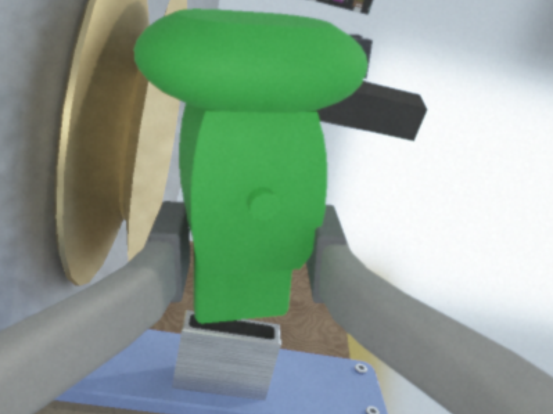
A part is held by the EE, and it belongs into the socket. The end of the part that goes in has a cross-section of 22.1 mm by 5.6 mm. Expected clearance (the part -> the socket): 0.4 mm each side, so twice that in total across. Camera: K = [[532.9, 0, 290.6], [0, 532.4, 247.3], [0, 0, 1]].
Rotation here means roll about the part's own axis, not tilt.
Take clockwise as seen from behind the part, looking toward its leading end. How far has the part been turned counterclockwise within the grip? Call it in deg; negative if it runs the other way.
11.9
